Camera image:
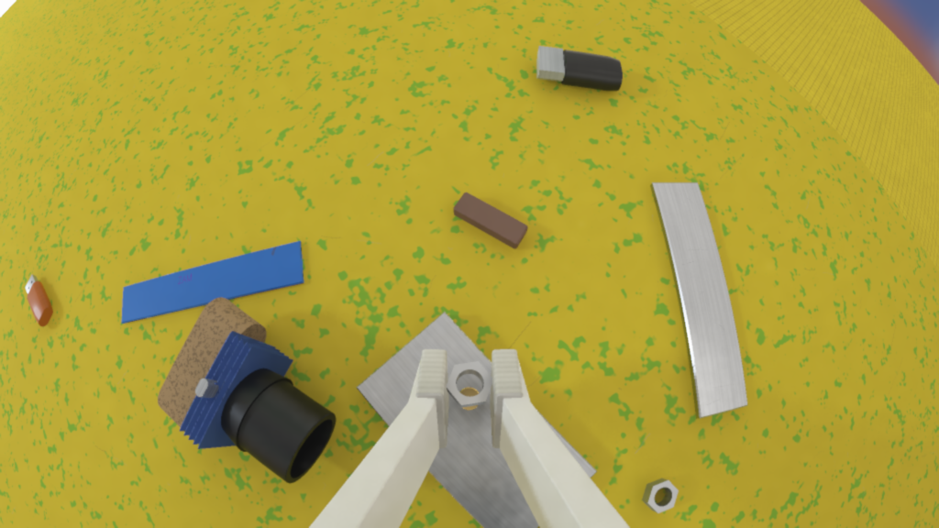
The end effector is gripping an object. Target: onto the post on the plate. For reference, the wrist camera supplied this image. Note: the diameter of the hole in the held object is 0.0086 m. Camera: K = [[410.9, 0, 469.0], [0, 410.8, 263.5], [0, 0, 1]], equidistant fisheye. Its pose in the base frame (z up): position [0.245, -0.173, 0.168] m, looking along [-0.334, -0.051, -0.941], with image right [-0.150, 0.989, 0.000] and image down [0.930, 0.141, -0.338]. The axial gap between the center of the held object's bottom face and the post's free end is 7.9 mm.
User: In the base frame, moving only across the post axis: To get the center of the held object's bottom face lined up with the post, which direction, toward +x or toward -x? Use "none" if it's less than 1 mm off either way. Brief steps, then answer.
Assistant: Move to the right ≈ 0.0 mm, along [-0.15, 0.99, 0.00]
Move toward the bottom of the picture ≈ 3.7 mm, along [0.99, 0.15, 0.00]
x: 0.0 × -0.15 + 3.7 × 0.99 = 3.7 mm
Final answer: +x

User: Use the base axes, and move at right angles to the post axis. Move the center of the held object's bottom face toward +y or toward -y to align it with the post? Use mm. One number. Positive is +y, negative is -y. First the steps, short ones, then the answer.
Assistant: Move to the right ≈ 0.0 mm, along [-0.15, 0.99, 0.00]
Move toward the bottom of the picture ≈ 3.7 mm, along [0.99, 0.15, 0.00]
y: 0.0 × 0.99 + 3.7 × 0.15 = 0.6 mm
Final answer: 0.6

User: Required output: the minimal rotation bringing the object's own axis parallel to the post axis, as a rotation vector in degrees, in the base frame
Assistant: [1, 7, 0]

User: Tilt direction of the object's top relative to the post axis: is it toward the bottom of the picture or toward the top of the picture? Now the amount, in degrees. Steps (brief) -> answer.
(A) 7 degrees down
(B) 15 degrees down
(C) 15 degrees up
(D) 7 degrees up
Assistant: Bottom at (469, 386)
10 mm back along its center line: (470, 381)
If it were straight, that would be at (469, 385)
The difference has a component of 4.1 px toward the top of the picture
At about 3.33 px/mm, that's 4.1 / 3.33 = 1.2 mm
Its top leans asin(1.2 / 10) = 7° that way, so its bottom points toward the bottom of the picture
Final answer: D

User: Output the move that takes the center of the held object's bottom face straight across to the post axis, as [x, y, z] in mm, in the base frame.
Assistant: [3.7, 0.5, 0.0]

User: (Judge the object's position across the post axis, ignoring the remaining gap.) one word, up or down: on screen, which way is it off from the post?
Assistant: up

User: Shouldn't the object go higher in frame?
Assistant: No
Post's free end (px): (469, 398)
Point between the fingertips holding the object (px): (469, 377)
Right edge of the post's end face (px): (480, 398)
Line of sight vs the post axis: 1 degree
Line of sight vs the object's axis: 10 degrees
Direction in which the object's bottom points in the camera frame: [-0.04, 0.45, 0.89]
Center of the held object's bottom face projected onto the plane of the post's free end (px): (469, 387)
